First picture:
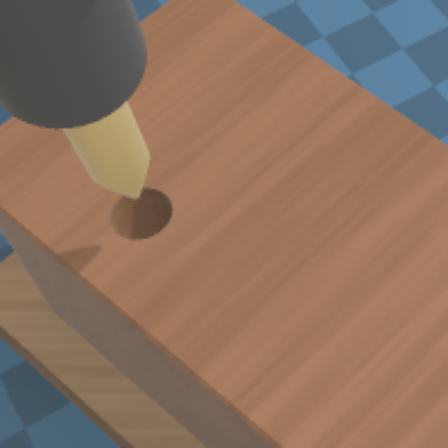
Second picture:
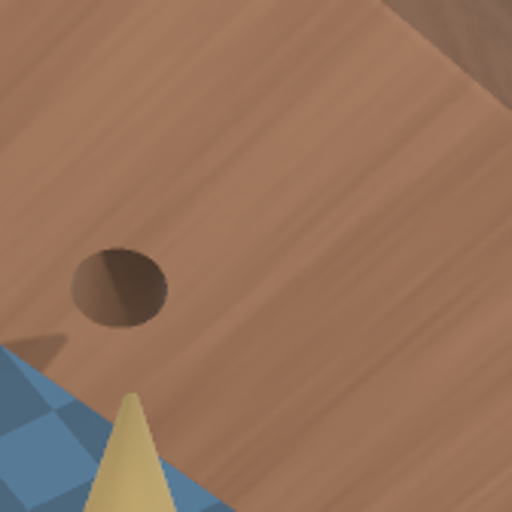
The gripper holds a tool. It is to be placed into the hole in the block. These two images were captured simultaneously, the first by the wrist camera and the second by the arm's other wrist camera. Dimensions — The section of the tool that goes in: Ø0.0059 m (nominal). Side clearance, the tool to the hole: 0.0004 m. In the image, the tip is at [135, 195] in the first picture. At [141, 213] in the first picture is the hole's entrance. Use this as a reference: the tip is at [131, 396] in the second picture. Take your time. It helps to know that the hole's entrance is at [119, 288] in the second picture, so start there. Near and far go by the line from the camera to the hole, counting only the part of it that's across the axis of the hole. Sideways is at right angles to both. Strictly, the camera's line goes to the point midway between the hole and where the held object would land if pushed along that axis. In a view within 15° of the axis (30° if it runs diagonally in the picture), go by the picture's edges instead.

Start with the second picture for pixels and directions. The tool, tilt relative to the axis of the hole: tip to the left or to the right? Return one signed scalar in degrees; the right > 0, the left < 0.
-6
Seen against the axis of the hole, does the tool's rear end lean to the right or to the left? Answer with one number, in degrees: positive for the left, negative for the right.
-6
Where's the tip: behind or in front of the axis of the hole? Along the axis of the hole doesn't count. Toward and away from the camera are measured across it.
Behind
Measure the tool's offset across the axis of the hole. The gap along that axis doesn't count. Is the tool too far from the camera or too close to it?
Too far from the camera, by 2.5 mm.
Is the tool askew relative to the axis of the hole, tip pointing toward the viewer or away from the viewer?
Toward
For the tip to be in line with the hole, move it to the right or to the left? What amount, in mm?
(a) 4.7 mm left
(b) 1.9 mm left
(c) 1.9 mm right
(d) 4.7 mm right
b
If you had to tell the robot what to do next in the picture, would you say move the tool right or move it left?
I'd say move it left.
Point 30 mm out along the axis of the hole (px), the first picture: [58, 28]
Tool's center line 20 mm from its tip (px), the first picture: [92, 110]
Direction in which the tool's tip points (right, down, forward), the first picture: [-0.10, 0.39, 0.92]
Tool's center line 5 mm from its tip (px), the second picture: [130, 464]
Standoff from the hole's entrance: 7.5 mm
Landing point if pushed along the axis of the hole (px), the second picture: [141, 320]
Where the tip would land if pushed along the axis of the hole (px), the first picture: [152, 234]
